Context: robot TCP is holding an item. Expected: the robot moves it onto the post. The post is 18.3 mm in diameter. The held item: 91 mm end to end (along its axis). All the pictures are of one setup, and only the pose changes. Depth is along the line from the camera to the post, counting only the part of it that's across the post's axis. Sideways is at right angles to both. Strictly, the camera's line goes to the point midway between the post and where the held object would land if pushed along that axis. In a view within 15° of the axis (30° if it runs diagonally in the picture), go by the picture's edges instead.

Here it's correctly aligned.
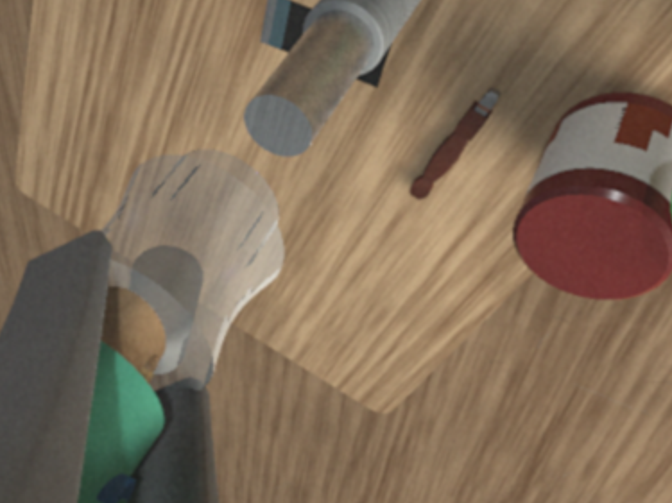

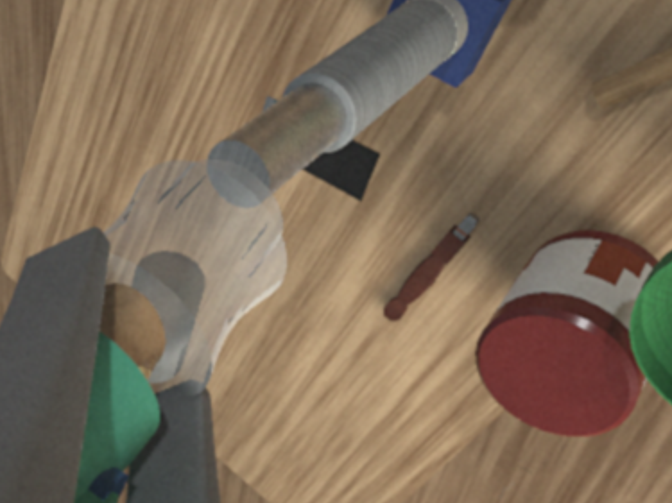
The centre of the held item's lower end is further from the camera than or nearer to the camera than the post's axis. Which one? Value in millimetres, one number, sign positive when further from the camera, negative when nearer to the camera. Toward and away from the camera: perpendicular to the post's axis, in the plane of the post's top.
-6.2

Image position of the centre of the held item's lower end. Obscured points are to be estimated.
(230, 207)

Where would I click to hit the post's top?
(237, 174)
